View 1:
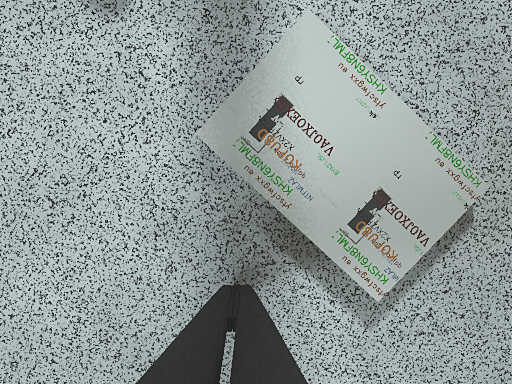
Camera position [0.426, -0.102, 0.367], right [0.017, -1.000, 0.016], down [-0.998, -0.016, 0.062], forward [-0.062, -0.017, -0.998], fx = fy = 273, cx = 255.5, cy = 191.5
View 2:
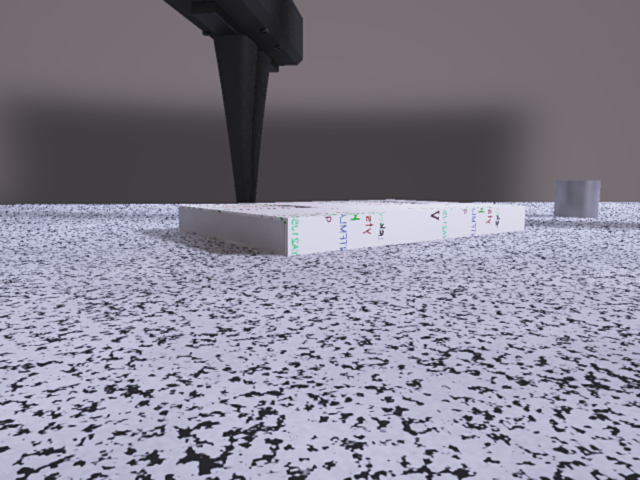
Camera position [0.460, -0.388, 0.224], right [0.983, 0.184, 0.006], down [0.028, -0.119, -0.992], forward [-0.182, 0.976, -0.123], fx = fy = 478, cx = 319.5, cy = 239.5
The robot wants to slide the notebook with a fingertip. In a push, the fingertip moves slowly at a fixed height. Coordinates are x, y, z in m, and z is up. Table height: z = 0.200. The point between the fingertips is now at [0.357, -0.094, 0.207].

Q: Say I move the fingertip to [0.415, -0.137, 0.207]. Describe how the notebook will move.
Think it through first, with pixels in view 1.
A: The push goes from [236, 289] to [310, 195].
In view 1, it goes mostly up.
The center of mass is at [341, 161].
The push's line passes through the center of mass.
Pushing up, through the center of mass, slides it with almost no turn.
Answer: It slides along with almost no turn.

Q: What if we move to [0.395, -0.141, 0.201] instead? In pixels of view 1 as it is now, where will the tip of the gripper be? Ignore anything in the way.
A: [314, 227]

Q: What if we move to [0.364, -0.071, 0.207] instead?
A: [198, 278]

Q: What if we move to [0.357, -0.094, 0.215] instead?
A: [235, 294]
